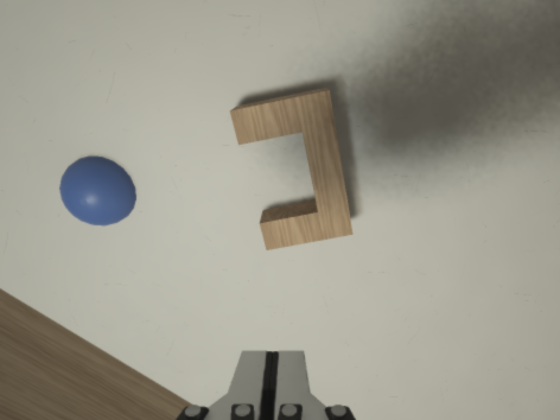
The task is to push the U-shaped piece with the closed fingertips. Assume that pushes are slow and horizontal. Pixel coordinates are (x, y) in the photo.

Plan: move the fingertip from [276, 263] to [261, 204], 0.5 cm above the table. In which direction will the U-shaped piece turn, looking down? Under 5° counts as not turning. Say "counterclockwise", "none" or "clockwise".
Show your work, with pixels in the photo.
In the photo, it goes mostly up.
The center of mass is at [304, 169].
The push's line passes left of the center of mass.
Pushing up, left of the center of mass, turns it clockwise.
Answer: clockwise
